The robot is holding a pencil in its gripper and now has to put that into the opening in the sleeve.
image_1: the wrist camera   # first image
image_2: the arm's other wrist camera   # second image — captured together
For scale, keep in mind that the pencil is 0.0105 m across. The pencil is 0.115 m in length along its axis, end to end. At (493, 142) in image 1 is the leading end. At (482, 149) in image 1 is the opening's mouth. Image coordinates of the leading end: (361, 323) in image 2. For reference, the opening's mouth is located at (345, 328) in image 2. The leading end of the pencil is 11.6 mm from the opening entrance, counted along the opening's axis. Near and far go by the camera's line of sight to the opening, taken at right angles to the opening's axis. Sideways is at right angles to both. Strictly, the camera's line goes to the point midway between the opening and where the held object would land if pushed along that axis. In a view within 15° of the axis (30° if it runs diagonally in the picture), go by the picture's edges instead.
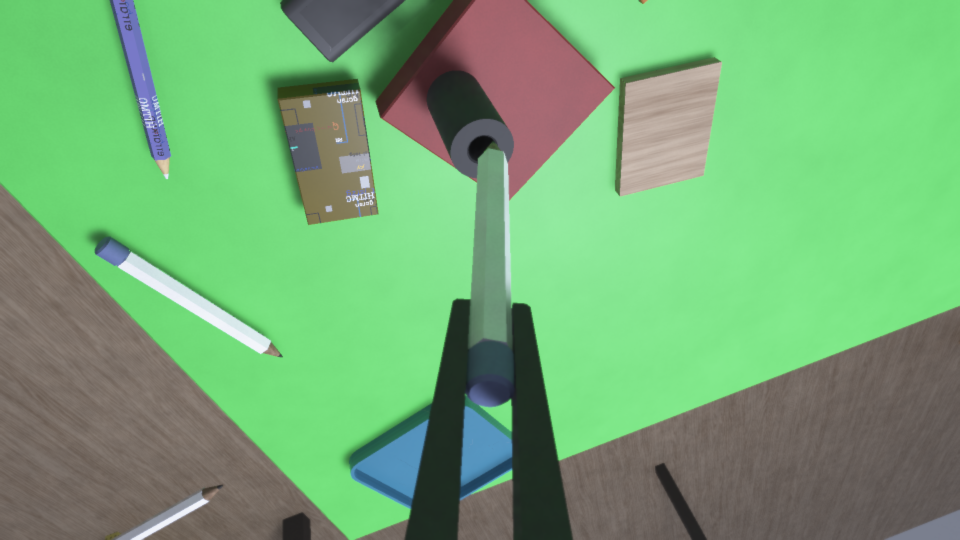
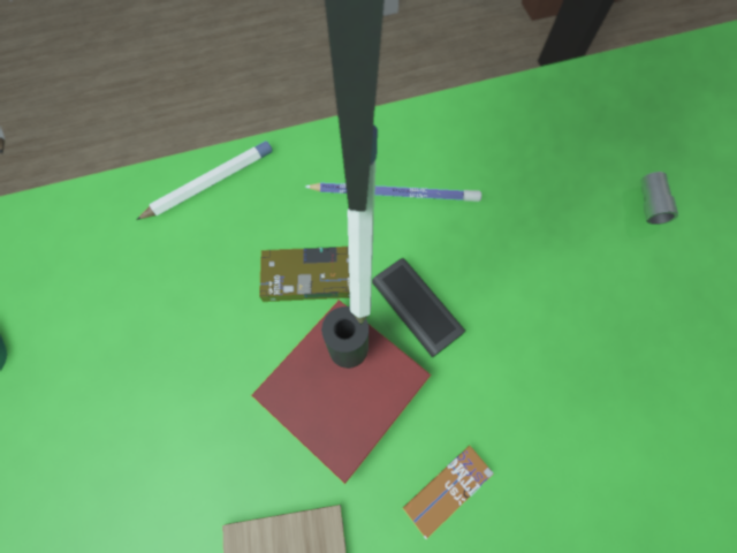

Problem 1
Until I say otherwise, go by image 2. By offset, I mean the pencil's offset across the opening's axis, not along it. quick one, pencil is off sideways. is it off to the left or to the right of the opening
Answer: to the right
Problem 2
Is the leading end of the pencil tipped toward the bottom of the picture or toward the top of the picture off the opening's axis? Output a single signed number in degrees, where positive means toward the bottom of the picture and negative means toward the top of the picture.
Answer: 16
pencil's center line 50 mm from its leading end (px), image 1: (492, 220)
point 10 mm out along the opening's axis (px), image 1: (489, 162)
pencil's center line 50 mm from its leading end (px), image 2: (361, 261)
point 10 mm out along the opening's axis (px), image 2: (344, 323)
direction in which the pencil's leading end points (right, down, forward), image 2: [-0.01, 0.61, 0.79]
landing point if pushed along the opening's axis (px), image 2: (361, 329)
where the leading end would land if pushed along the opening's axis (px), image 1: (485, 128)
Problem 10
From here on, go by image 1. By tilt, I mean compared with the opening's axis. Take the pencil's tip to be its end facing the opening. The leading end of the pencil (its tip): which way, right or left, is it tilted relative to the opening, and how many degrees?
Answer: Right, 14°
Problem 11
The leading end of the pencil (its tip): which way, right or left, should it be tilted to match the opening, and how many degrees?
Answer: Left, 14°
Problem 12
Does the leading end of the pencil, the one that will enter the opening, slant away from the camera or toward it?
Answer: away
